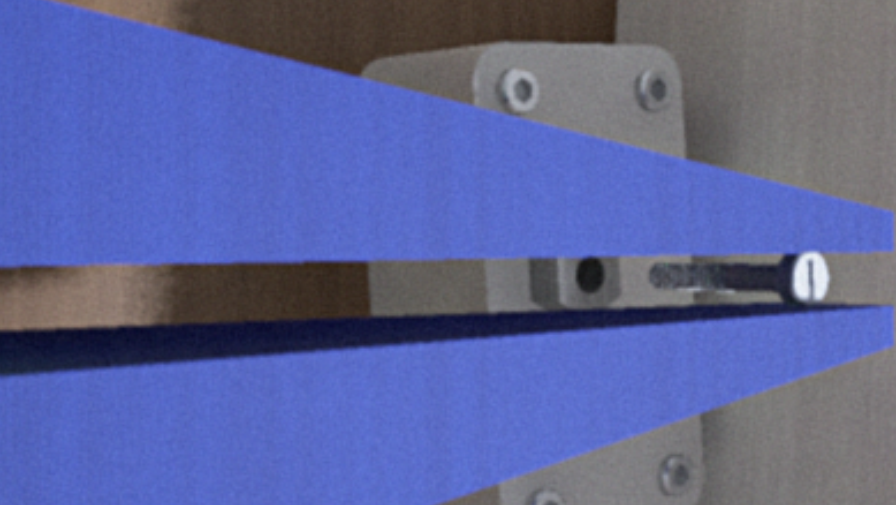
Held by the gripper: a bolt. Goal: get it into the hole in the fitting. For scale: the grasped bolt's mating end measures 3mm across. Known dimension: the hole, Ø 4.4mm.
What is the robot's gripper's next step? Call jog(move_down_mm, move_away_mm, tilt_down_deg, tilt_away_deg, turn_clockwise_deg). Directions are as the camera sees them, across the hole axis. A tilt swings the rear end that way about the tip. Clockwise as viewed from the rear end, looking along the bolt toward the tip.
jog(0.1, -0.1, 0, 0, 0)
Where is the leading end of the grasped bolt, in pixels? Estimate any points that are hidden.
(658, 275)
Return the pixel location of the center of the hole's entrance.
(590, 274)
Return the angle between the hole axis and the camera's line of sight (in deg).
41
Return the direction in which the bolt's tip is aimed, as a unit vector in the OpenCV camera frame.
[-0.77, 0.00, 0.64]
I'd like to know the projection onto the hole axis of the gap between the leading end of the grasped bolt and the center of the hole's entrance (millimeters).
11.0
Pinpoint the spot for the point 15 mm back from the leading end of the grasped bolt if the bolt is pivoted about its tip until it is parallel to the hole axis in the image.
(759, 278)
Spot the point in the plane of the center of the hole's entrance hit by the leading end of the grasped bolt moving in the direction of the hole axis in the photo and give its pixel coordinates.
(590, 274)
